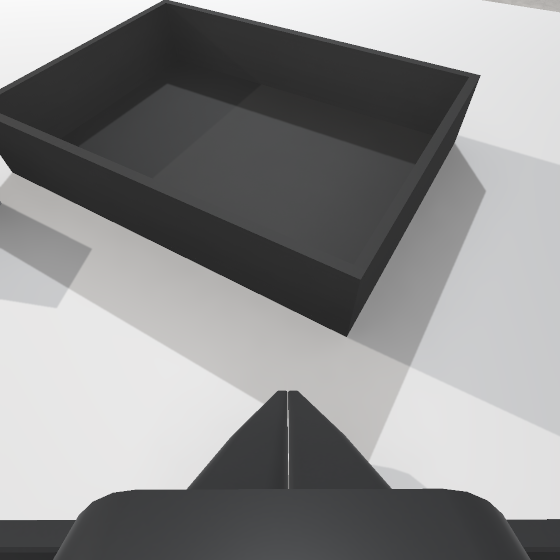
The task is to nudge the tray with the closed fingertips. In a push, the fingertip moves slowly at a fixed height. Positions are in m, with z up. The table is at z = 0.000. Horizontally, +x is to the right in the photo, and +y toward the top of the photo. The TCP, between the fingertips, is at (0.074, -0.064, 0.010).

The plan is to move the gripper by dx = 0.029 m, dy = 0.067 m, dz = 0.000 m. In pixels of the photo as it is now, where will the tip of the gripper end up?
(359, 239)

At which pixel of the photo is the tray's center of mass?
(235, 139)

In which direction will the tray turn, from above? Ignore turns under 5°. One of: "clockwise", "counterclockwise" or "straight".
counterclockwise

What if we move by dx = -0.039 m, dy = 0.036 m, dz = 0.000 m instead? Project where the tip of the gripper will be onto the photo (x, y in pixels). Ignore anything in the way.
(174, 310)
